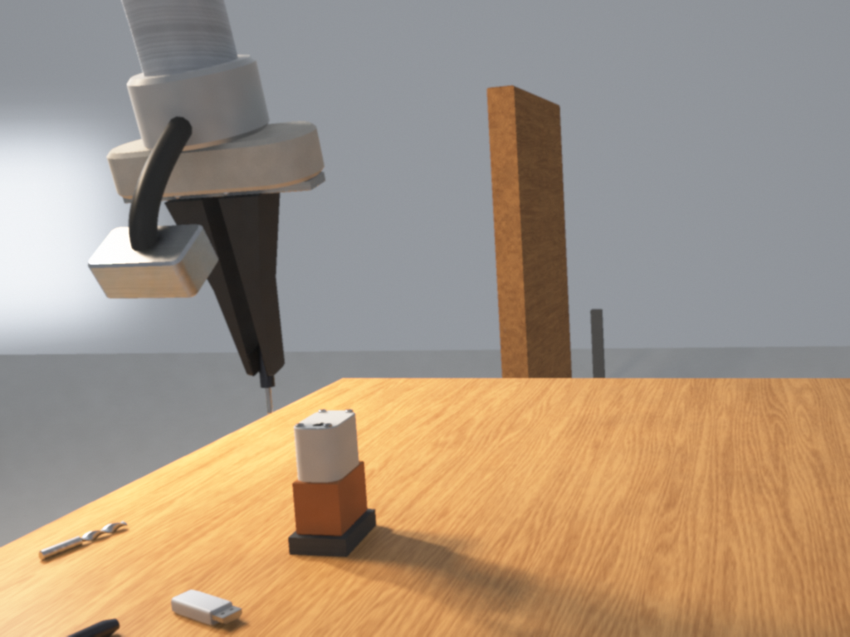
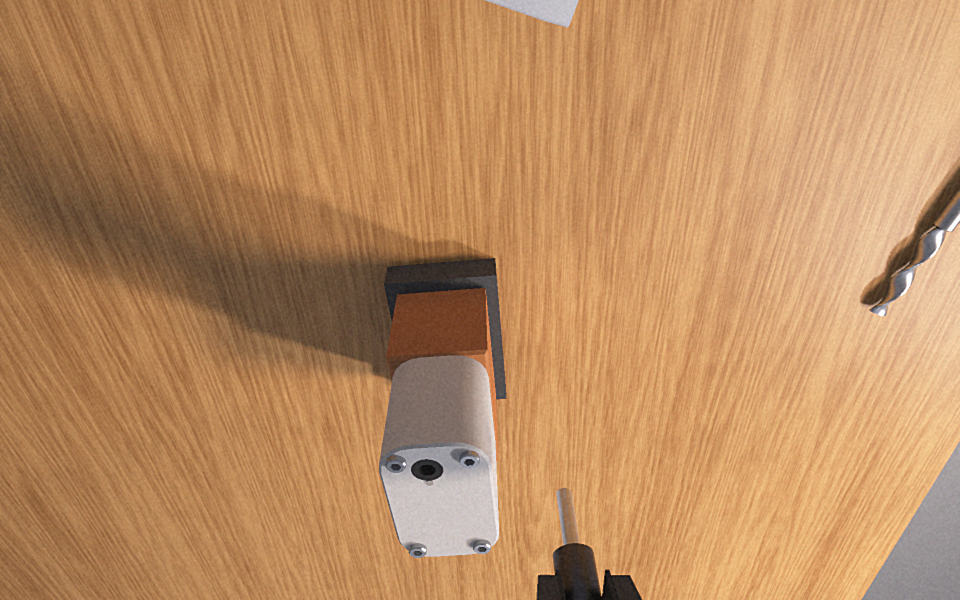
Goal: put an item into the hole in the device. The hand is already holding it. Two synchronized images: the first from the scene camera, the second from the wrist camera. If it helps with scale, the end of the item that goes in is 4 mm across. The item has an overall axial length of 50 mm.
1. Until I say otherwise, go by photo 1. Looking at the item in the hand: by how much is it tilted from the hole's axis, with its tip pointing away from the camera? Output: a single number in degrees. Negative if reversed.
0
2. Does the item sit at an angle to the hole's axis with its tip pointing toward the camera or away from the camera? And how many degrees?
0°
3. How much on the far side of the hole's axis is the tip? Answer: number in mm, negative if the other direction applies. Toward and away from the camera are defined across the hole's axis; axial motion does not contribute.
17.9
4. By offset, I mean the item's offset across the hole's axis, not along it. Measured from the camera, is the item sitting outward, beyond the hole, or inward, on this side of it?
Outward
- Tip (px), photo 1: (270, 413)
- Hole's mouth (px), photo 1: (319, 424)
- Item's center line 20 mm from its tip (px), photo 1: (267, 383)
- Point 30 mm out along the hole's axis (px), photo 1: (315, 379)
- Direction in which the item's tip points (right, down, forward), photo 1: [0.06, 0.99, 0.12]
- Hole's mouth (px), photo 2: (427, 470)
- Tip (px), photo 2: (563, 491)
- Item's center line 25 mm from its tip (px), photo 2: (577, 583)
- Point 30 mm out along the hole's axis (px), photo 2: (419, 577)
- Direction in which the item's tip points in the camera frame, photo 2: [-0.01, -0.58, 0.82]
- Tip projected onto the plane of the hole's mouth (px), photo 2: (560, 470)
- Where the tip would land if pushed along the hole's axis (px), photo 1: (270, 423)
